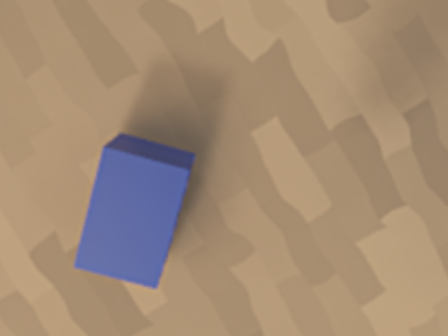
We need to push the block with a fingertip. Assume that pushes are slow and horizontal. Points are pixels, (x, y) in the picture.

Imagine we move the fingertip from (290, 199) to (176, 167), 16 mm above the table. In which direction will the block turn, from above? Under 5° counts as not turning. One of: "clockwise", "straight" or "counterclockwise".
counterclockwise
